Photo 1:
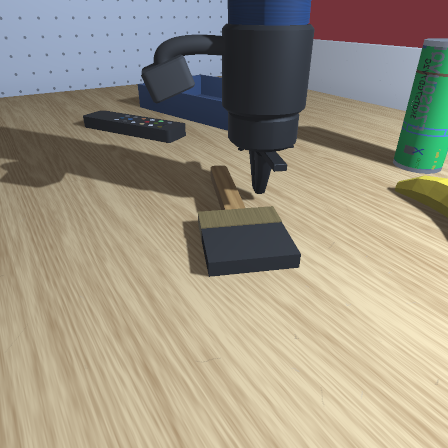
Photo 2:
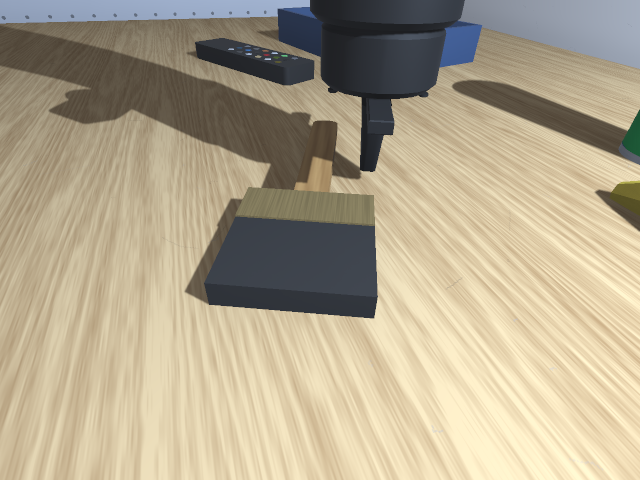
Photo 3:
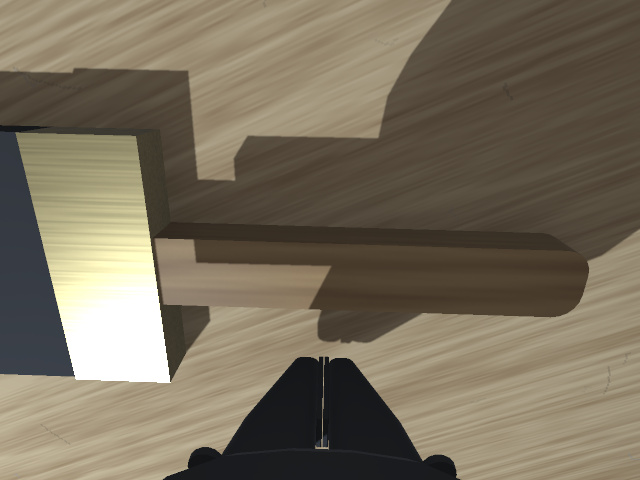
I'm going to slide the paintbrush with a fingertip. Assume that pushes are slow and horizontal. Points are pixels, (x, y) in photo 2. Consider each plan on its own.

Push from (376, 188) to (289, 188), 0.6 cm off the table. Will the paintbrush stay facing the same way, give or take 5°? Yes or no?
No

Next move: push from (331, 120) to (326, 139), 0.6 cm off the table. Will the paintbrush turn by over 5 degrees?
No

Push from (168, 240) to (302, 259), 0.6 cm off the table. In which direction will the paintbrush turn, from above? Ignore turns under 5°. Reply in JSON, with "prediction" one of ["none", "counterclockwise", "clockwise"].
{"prediction": "counterclockwise"}
